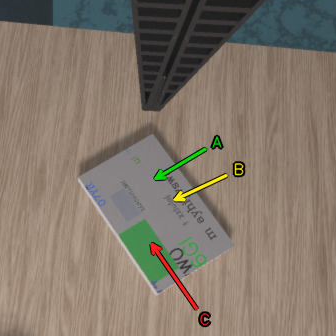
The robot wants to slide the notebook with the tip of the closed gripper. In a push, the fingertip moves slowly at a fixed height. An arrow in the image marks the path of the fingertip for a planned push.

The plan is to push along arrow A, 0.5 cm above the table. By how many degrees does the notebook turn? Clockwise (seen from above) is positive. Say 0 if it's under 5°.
-16
